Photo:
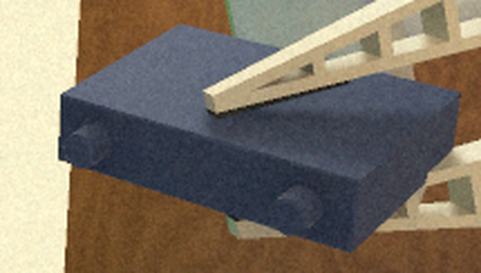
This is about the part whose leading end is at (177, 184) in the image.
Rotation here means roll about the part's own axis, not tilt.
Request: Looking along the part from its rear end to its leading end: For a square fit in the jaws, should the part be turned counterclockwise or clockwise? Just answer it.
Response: Clockwise
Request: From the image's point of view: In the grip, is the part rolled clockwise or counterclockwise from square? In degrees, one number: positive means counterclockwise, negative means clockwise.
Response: -16
